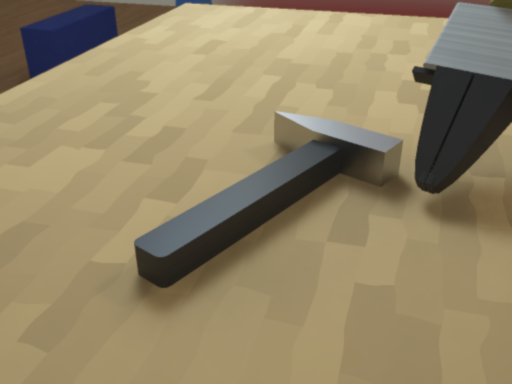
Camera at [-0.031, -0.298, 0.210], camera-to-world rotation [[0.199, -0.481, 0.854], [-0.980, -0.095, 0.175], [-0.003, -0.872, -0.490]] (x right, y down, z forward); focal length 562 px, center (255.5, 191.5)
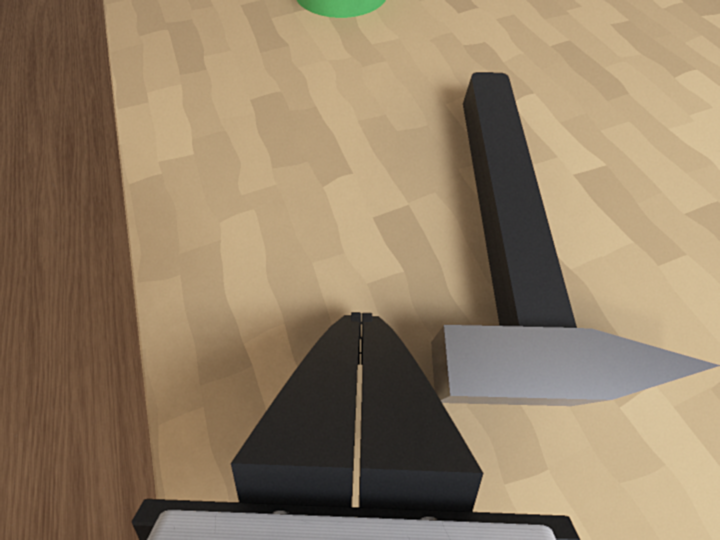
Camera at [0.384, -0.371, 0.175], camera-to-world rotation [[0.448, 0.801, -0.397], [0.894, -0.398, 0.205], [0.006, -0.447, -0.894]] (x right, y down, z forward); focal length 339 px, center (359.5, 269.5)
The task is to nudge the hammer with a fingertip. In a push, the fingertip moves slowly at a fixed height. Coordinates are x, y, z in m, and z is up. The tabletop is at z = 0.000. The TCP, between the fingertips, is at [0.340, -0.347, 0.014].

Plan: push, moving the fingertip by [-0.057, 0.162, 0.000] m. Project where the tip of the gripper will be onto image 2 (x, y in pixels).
[542, 143]

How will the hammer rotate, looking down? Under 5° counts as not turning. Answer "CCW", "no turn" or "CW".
CW
